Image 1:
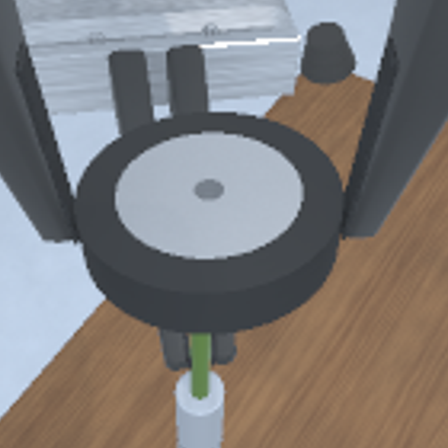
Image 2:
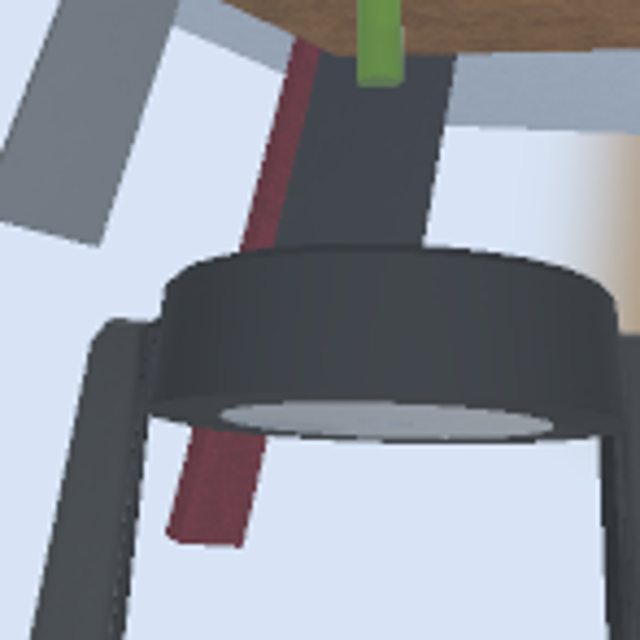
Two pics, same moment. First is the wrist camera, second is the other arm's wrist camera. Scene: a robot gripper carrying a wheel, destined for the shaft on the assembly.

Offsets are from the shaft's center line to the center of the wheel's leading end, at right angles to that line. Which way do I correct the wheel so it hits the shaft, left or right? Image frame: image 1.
left

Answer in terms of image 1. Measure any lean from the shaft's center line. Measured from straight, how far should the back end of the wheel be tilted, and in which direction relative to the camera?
7°, toward the camera

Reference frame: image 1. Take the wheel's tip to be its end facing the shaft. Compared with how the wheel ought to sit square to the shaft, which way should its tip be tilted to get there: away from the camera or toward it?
Away from the camera

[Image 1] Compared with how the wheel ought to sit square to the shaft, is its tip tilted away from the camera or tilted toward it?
Toward it

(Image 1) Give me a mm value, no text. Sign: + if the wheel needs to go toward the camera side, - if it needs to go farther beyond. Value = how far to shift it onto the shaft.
-5.0

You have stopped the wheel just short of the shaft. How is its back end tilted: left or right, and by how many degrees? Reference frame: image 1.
Left, 3°

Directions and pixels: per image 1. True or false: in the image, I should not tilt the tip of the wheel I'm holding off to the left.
False
